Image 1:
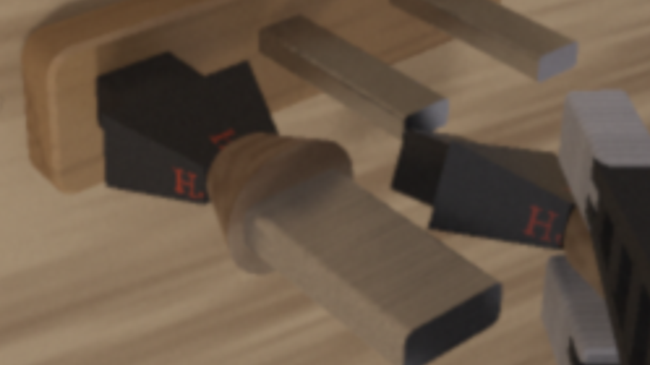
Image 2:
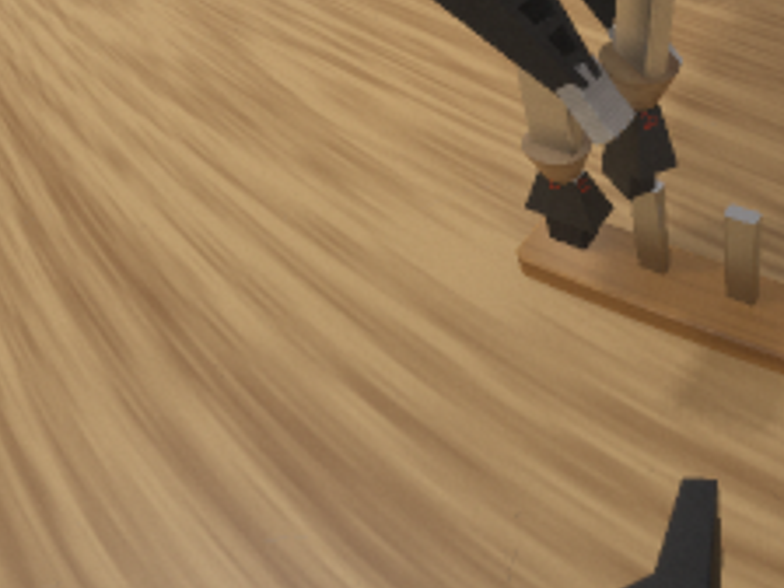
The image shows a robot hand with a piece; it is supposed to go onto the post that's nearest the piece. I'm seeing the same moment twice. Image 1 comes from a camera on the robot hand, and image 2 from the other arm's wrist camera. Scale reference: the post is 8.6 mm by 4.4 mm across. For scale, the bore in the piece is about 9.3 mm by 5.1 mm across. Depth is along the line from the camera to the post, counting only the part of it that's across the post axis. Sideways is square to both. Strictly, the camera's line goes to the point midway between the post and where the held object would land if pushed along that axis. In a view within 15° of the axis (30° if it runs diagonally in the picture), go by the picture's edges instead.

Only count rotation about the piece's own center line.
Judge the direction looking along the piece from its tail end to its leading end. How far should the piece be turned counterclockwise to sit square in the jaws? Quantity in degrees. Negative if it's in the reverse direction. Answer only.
26.9
